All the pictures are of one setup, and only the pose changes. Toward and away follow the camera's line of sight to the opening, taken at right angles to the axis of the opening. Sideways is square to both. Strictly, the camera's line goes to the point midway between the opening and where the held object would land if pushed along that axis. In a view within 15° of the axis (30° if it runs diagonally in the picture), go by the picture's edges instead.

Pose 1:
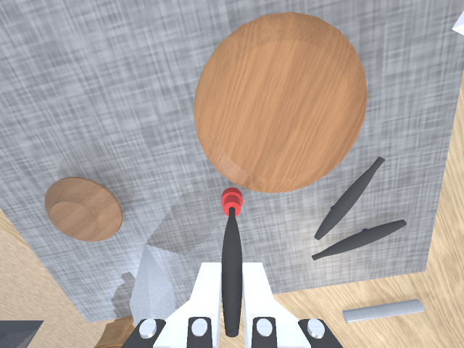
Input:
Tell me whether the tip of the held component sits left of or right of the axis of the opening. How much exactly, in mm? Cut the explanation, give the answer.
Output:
0.0 mm

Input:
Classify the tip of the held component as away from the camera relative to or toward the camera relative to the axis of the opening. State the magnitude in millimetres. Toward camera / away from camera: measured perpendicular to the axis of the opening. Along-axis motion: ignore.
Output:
0.0 mm
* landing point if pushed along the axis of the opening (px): (232, 209)

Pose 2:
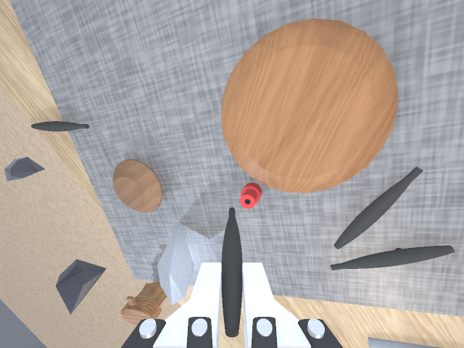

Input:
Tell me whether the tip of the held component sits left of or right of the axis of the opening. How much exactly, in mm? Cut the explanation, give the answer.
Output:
left, 6.9 mm
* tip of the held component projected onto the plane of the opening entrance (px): (238, 199)

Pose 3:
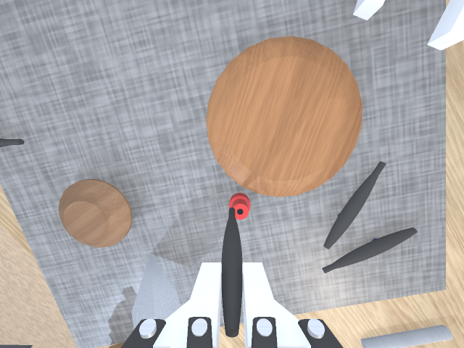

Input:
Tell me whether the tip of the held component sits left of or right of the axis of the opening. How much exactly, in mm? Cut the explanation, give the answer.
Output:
left, 5.5 mm

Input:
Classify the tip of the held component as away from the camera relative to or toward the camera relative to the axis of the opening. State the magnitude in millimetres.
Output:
toward, 2.4 mm
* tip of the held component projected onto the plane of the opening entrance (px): (232, 208)

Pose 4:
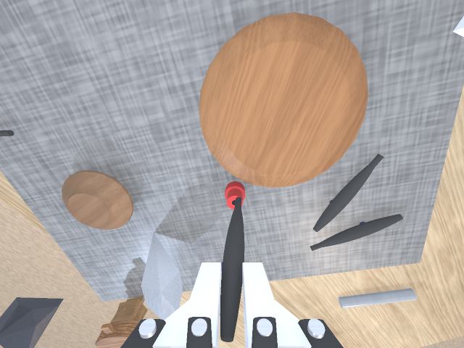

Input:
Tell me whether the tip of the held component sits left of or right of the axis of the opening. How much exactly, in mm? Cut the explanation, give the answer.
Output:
right, 2.6 mm

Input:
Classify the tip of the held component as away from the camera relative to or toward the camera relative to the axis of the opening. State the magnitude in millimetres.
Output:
toward, 9.0 mm
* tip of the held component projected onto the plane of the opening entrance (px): (238, 191)

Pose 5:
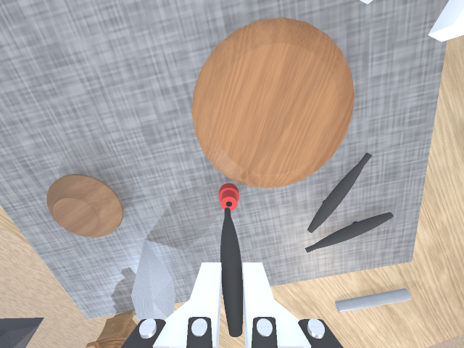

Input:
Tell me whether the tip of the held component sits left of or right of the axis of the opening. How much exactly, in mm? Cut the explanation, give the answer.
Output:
left, 1.3 mm

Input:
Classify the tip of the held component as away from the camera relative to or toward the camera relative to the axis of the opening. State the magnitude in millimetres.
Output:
away, 0.1 mm
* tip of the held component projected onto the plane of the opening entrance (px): (227, 204)

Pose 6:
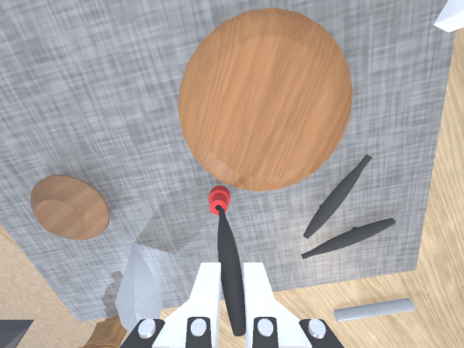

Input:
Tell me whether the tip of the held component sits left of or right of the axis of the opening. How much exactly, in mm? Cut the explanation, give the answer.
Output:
right, 2.2 mm

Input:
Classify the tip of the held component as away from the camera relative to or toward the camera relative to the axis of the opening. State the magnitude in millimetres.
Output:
away, 1.8 mm
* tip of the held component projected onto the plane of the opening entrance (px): (221, 210)

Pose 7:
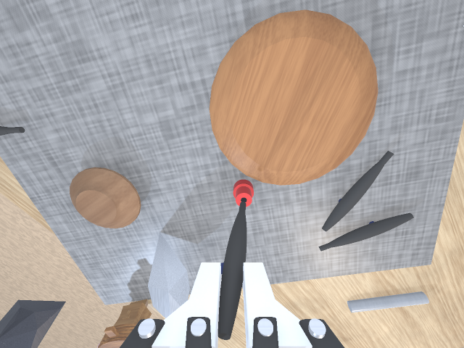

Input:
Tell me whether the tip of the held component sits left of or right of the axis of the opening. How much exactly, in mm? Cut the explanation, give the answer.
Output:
left, 0.6 mm

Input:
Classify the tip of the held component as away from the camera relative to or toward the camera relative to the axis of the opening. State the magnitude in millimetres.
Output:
toward, 2.8 mm
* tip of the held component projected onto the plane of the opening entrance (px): (242, 196)

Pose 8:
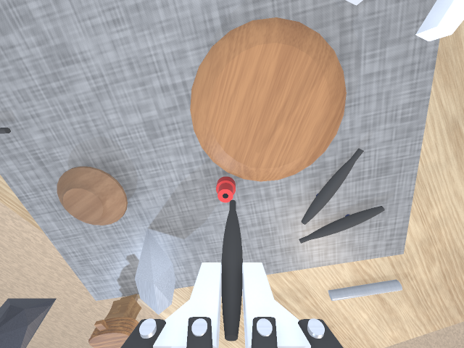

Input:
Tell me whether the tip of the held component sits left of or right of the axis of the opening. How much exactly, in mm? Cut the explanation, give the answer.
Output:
right, 5.3 mm

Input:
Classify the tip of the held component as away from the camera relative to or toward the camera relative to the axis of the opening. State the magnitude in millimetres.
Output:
toward, 5.4 mm
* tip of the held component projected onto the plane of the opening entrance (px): (232, 189)
